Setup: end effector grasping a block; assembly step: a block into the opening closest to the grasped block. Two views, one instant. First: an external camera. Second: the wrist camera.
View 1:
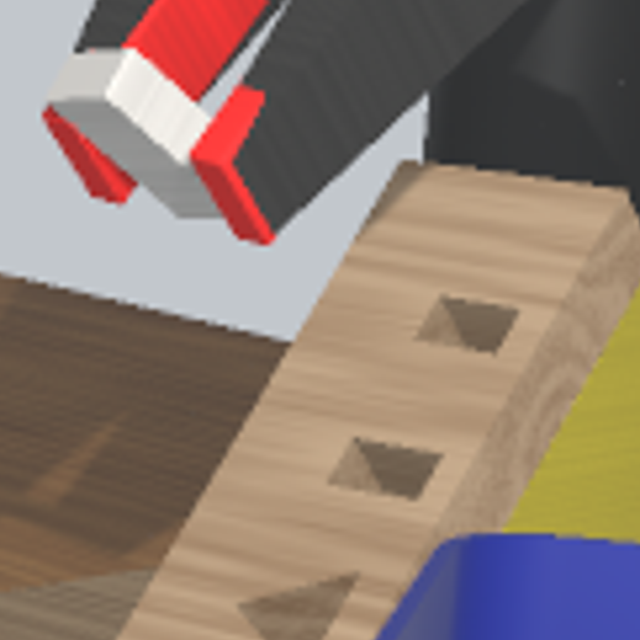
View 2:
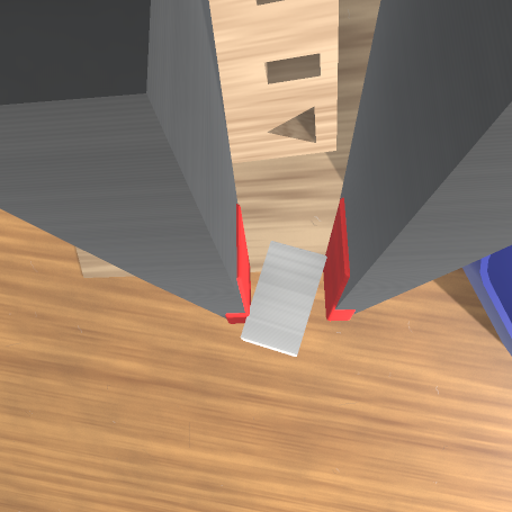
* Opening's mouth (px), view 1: (384,469)
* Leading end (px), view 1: (225,195)
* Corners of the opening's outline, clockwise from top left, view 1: (352,437), (443,454), (416,502), (325,484)
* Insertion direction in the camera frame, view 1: [0.39, 0.50, 0.78]
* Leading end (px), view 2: (298,251)
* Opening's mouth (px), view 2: (292,69)
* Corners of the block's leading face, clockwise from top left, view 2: (271,240), (327,255), (325,262), (272,247)
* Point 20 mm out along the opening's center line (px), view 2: (295,118)
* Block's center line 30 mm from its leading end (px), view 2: (269,345)
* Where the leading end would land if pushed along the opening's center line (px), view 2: (290,70)
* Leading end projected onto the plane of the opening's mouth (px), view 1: (378,471)
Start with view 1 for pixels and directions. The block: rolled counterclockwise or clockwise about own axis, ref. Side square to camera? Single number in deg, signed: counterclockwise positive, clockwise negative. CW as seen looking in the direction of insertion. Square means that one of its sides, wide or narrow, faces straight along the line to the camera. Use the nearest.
22
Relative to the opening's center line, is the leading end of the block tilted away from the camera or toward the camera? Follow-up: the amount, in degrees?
Toward, 11 degrees
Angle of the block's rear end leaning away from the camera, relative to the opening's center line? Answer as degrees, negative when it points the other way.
11
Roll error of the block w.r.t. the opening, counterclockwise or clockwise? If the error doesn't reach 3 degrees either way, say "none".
Clockwise
